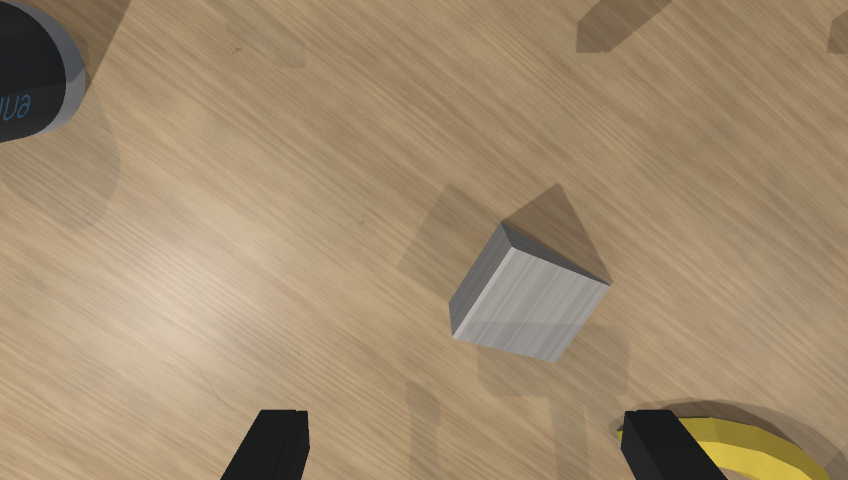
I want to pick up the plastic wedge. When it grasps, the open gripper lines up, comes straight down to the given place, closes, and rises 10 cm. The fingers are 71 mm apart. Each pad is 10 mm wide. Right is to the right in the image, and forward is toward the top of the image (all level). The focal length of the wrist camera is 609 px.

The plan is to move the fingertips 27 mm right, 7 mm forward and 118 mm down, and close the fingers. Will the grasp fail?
Yes

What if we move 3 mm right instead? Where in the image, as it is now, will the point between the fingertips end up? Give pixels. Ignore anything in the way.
[479, 429]

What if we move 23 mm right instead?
[566, 429]
